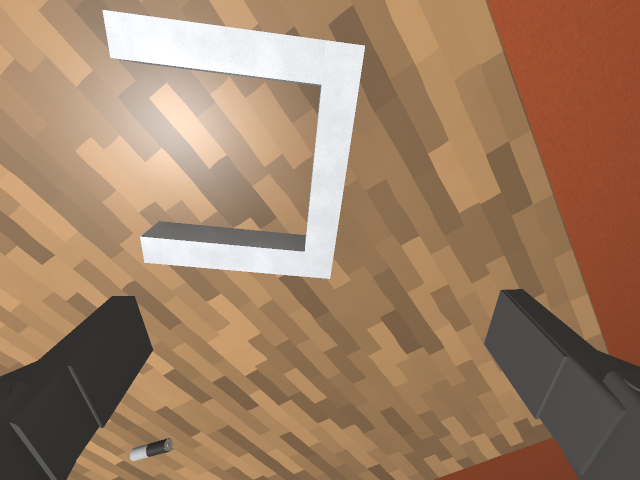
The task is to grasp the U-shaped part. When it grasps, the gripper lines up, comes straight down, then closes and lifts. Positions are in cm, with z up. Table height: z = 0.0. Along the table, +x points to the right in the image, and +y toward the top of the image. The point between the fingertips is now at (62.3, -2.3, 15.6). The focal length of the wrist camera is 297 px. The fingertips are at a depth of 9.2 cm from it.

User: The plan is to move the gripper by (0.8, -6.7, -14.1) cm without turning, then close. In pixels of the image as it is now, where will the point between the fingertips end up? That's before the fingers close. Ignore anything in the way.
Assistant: (327, 268)

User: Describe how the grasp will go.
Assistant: A finger hits the U-shaped part on the way in.

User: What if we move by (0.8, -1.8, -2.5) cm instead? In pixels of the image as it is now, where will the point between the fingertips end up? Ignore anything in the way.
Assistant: (338, 314)

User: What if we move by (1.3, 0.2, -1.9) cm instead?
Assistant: (353, 282)
